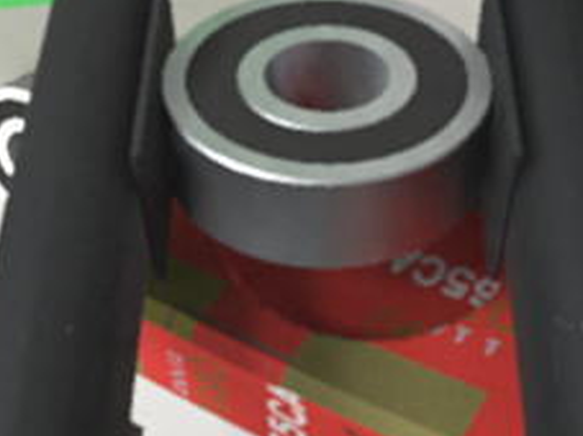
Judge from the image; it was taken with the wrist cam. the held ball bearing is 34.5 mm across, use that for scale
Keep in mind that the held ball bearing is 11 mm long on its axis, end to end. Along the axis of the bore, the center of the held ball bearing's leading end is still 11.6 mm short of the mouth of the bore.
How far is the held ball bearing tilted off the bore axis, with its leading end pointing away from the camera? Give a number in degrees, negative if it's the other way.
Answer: -7.6
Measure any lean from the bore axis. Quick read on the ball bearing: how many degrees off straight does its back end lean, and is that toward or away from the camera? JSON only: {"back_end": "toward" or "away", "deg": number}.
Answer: {"back_end": "away", "deg": 7.6}
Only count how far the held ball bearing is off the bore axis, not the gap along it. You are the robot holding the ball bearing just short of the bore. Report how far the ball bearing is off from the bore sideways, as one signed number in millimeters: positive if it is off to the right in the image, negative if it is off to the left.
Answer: -5.3 mm
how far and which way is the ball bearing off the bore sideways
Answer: 5.3 mm left
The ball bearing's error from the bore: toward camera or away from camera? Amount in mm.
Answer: Toward camera, 2.0 mm.
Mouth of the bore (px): [372, 212]
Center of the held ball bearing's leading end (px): [325, 156]
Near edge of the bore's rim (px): [371, 334]
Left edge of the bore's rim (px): [222, 207]
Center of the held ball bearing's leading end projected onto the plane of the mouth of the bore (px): [325, 224]
